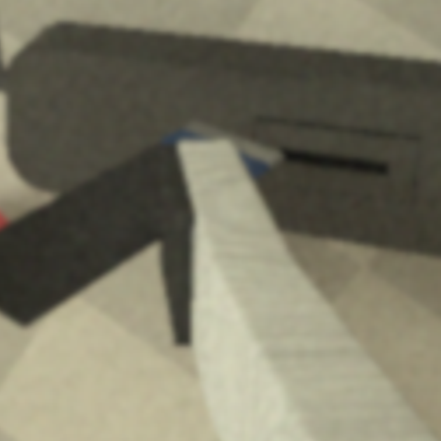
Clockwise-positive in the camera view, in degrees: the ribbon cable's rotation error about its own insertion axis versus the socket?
4.1°
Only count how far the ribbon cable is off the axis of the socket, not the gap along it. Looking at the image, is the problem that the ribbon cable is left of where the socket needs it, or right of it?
It's left of it.
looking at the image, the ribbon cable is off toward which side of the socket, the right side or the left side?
the left side
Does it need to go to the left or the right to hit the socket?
right
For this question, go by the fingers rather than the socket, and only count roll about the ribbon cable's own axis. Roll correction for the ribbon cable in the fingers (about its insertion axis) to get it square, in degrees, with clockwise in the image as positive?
-6.9°
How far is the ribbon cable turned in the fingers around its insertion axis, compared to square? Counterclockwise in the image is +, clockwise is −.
-6.9°
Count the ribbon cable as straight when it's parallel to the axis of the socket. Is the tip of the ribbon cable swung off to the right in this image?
Yes.
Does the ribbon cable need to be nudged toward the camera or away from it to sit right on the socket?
Away from it
